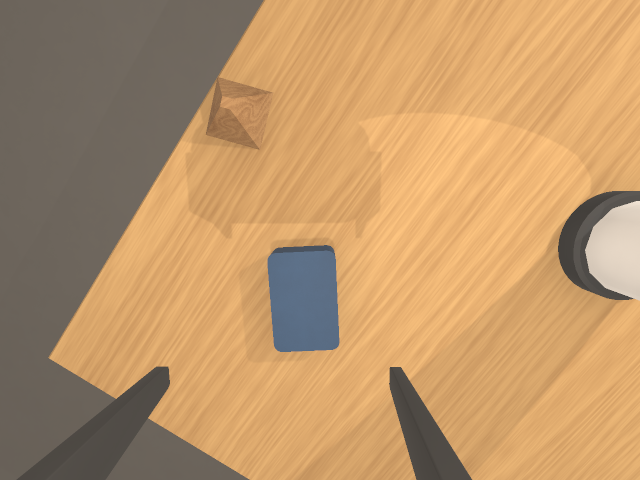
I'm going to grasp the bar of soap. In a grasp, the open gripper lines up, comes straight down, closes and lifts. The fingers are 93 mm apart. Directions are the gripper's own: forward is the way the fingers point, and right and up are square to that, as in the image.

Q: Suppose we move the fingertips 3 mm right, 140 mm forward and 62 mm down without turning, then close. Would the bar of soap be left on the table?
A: Yes.
